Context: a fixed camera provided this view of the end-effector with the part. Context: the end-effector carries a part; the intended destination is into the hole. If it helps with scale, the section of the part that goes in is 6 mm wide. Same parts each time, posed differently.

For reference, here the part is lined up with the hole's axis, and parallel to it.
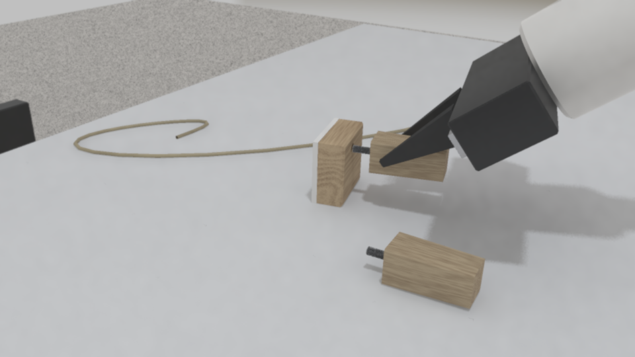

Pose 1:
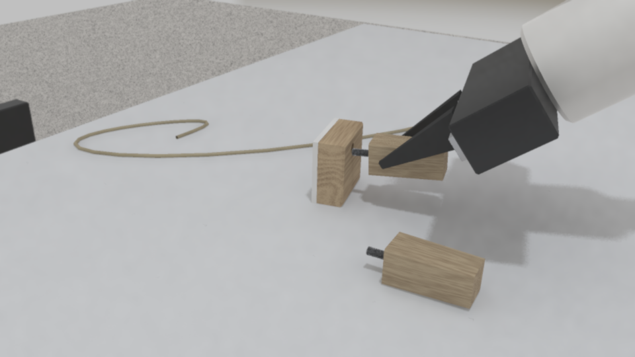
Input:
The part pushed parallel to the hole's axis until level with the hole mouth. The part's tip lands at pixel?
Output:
(352, 151)

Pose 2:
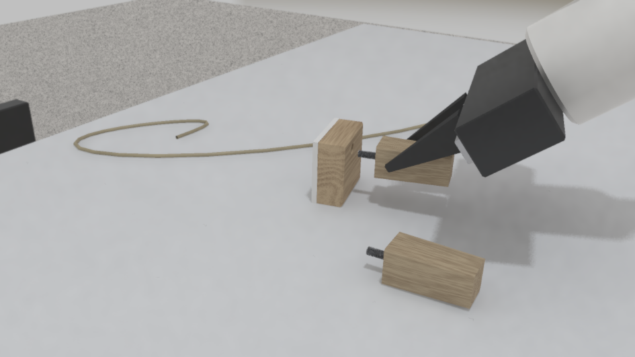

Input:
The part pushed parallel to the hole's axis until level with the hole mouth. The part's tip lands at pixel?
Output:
(352, 152)
